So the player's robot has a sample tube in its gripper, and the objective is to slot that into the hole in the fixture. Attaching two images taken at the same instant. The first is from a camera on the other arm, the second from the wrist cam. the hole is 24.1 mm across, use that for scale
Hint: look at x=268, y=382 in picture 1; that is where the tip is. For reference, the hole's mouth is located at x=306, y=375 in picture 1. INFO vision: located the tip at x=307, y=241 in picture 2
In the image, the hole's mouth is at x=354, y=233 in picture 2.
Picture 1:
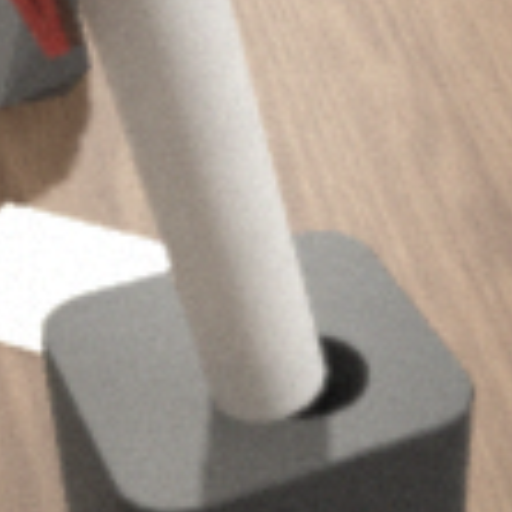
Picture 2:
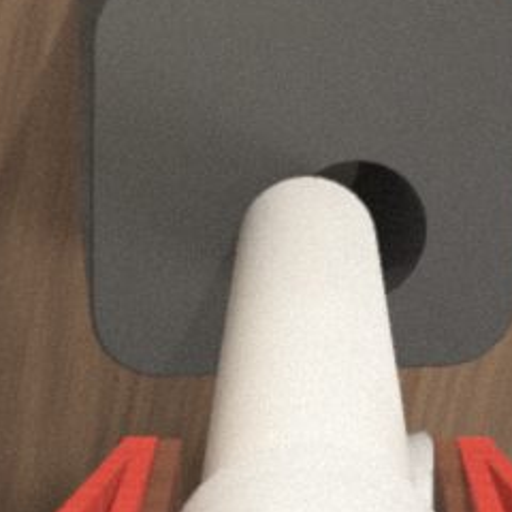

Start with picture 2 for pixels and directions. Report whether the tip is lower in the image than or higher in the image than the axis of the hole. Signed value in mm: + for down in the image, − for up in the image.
0
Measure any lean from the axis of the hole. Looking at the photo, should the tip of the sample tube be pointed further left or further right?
It should be pointed further left.
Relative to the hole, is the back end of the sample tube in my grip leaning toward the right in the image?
No
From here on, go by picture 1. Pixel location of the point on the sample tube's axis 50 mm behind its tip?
x=208, y=181
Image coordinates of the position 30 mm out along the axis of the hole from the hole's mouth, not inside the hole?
x=304, y=251
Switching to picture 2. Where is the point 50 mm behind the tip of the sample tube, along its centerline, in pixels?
x=307, y=361
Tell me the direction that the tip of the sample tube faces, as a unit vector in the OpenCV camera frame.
[0.00, -0.21, 0.98]
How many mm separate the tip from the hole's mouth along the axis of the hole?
2 mm
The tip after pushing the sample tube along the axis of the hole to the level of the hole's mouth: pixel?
x=305, y=237
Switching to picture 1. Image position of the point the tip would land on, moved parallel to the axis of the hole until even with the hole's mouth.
x=268, y=389
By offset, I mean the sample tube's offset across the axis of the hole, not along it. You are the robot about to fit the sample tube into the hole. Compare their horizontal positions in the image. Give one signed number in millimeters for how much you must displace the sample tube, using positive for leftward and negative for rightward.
-7 mm
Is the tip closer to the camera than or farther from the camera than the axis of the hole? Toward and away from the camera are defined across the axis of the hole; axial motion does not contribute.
Closer
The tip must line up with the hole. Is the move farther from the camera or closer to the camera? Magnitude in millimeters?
Farther, 4 mm
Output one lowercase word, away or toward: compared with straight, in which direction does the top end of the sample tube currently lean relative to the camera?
toward
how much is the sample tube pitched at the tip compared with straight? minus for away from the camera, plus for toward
-4.2°
